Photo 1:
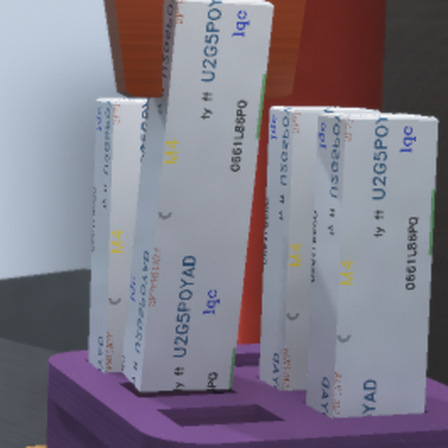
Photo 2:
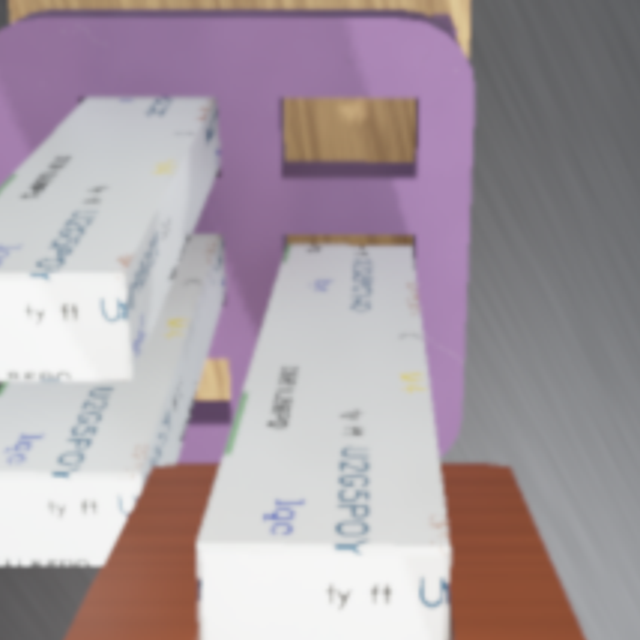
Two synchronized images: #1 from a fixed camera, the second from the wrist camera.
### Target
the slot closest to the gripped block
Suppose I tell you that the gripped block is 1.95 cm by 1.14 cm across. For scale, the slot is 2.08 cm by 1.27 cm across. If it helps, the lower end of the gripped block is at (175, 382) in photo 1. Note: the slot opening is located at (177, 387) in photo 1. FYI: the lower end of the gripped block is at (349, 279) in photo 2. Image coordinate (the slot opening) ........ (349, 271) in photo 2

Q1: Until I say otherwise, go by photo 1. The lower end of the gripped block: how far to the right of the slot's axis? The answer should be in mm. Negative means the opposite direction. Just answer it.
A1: -0.3
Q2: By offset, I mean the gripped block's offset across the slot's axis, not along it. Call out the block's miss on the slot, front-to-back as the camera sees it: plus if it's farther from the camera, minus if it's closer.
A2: +0.9 mm
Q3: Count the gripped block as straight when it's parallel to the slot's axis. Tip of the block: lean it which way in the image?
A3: Right
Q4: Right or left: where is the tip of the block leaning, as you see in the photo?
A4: left
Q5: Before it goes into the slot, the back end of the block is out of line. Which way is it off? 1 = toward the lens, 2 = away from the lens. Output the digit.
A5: 1
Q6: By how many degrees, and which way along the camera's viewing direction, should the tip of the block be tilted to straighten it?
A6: 7.0° toward the camera
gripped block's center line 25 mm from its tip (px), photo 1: (188, 262)
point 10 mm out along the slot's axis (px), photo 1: (179, 338)
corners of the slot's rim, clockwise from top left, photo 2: (282, 234), (416, 234), (414, 307), (284, 307)
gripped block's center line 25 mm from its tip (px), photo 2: (344, 342)
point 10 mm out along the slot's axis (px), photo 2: (348, 302)
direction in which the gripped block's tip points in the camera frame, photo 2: [0.02, -0.17, 0.99]
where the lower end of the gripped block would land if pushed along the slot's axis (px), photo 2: (349, 276)
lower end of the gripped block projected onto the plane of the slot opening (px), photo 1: (175, 386)
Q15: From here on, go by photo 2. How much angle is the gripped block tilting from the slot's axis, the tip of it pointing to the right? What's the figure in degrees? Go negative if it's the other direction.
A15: 1.0
